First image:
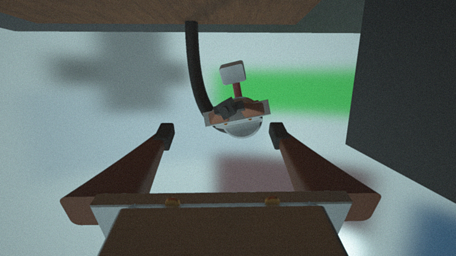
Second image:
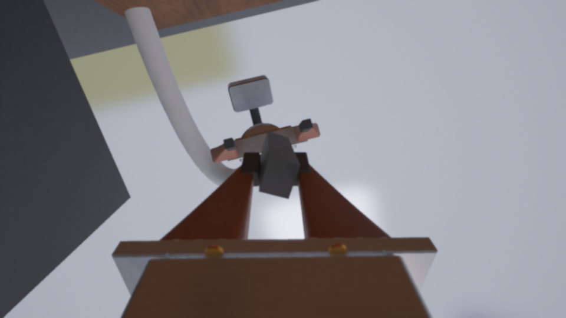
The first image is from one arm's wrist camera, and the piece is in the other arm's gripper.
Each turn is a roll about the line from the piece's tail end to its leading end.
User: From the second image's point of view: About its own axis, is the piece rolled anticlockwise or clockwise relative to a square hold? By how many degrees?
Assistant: 17 degrees clockwise
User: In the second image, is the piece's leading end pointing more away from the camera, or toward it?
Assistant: Away
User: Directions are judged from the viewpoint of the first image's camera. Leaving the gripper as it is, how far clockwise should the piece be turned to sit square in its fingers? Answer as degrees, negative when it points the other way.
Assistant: 17
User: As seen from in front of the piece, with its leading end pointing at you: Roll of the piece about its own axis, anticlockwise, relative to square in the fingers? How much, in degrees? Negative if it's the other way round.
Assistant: 17
